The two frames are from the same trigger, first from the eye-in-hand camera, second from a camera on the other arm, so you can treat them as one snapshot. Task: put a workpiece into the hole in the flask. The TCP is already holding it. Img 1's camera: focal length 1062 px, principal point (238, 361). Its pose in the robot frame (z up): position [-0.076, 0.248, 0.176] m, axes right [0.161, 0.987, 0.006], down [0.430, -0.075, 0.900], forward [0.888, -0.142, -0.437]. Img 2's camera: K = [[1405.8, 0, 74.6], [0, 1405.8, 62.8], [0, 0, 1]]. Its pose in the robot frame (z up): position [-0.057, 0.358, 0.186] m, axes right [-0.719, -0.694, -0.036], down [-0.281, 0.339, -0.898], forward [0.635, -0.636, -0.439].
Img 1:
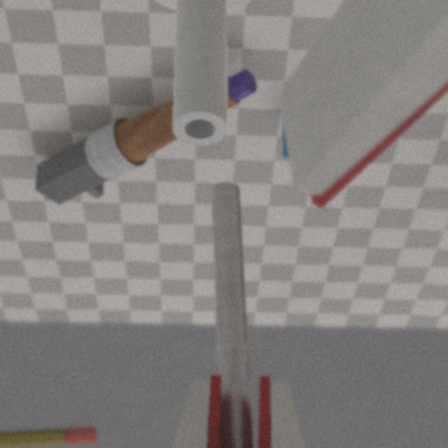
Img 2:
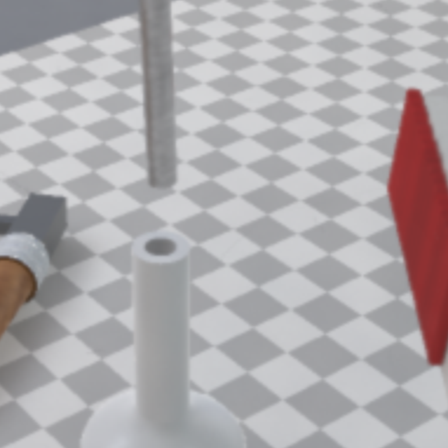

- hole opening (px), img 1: (199, 129)
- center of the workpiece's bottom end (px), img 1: (225, 190)
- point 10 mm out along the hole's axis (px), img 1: (199, 178)
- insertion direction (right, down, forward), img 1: [-0.01, -0.90, 0.44]
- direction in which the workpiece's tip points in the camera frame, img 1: [-0.04, -0.90, 0.44]
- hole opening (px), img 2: (160, 246)
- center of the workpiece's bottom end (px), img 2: (162, 180)
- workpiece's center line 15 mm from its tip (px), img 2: (158, 90)
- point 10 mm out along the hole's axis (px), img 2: (160, 191)
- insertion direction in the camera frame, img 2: [0.04, 0.90, 0.44]
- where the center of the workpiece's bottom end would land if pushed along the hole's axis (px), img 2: (163, 273)
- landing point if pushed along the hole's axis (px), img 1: (225, 106)

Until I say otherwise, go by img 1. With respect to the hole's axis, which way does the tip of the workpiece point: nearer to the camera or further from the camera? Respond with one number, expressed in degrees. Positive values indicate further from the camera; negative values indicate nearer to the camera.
0

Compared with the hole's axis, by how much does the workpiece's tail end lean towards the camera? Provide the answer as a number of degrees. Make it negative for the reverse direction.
0

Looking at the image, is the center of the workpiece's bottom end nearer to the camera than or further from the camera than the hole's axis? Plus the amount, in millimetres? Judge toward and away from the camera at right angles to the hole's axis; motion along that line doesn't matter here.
nearer, 5.8 mm

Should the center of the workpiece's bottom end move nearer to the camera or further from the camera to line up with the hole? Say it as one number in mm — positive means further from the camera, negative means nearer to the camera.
5.8

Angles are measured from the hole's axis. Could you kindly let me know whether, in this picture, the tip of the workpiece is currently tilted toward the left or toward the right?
The tip is tilted toward the left.

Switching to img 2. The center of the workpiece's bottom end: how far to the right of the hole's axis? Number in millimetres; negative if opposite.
0.3

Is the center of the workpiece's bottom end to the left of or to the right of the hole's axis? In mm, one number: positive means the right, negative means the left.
0.3
